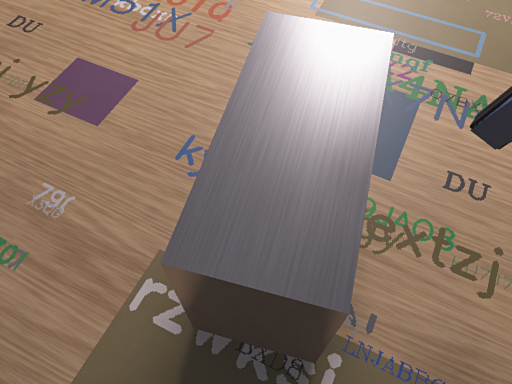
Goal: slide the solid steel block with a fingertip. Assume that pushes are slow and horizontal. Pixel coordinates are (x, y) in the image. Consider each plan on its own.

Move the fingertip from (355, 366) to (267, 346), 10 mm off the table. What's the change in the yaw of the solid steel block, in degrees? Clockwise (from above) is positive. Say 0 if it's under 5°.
18

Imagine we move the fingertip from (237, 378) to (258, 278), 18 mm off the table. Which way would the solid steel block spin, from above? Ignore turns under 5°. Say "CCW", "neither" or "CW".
neither

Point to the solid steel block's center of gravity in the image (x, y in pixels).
(290, 185)
